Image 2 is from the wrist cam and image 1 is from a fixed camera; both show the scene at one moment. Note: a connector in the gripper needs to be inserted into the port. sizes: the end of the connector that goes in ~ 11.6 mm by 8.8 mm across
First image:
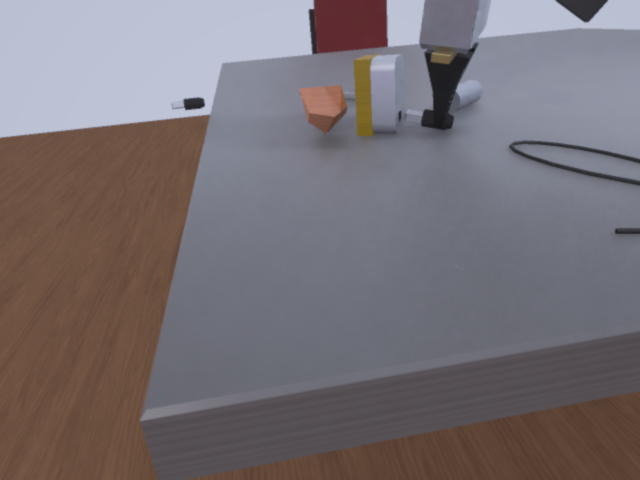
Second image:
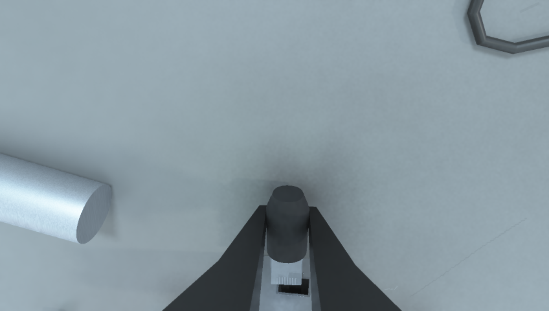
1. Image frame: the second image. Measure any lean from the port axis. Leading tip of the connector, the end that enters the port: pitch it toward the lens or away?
Away
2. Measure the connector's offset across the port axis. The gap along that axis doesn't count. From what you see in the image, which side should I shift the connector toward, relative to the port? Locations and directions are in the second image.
The right
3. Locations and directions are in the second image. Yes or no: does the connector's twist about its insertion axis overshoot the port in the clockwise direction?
No
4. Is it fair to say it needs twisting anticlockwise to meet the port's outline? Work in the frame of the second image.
No
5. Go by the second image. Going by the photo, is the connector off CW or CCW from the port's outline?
It's off 6° CCW.
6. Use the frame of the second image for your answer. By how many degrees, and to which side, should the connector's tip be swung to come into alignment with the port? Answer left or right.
3 degrees, right
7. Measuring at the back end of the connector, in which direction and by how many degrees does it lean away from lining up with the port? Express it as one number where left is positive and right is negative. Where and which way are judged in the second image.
-3°
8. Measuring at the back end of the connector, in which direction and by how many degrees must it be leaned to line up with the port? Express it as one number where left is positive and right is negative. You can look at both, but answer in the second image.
+3°
